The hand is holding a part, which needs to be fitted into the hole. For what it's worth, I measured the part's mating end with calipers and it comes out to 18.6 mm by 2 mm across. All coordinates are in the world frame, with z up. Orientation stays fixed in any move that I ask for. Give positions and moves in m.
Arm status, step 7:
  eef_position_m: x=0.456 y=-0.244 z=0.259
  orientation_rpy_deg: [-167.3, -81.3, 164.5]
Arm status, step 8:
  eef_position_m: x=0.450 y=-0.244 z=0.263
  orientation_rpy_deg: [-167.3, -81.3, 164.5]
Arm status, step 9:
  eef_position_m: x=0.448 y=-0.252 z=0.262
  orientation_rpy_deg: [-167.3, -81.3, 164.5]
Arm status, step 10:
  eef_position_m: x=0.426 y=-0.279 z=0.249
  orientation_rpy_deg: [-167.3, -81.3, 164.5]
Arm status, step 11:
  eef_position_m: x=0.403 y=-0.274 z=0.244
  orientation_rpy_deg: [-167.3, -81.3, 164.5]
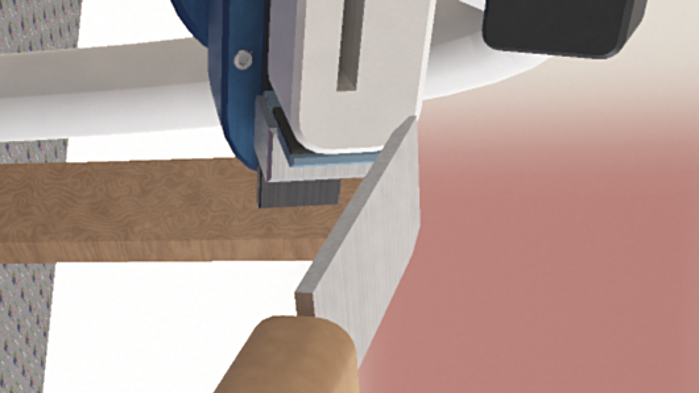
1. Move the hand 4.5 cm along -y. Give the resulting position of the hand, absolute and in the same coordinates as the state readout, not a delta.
x=0.403 y=-0.319 z=0.244
